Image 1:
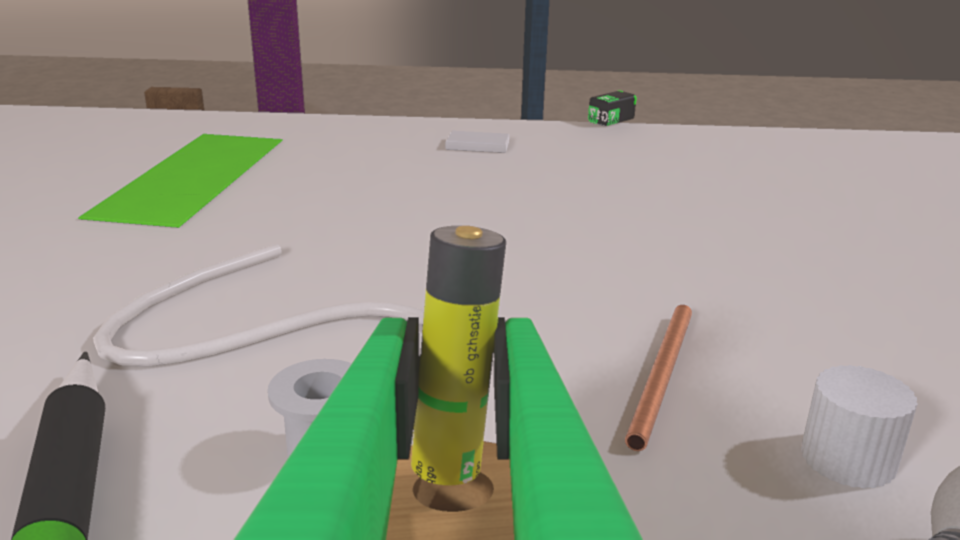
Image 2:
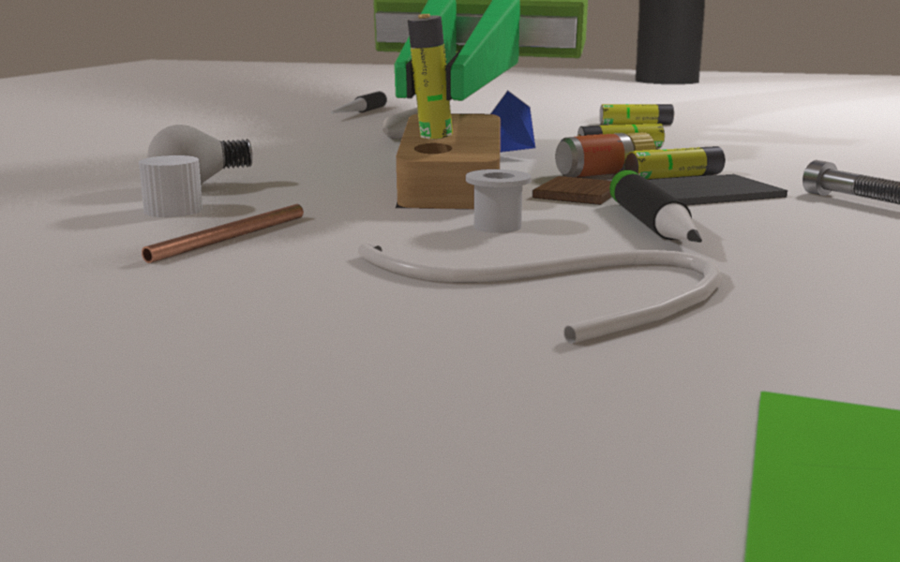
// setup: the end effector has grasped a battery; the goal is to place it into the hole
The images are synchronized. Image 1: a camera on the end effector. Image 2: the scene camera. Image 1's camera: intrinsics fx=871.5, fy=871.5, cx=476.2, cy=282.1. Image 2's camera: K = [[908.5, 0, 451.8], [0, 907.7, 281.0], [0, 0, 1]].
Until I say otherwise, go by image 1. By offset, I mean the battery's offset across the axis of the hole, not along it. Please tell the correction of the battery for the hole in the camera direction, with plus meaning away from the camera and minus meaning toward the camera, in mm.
+1 mm

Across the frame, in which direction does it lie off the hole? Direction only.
left

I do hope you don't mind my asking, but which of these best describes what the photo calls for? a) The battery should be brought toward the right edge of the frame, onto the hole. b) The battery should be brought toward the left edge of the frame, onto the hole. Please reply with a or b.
a

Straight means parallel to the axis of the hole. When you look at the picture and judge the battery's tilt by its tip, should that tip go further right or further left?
The tip should go further right.

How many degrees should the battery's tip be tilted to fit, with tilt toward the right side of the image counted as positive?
5.6°

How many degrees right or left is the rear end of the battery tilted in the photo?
5.6° right.
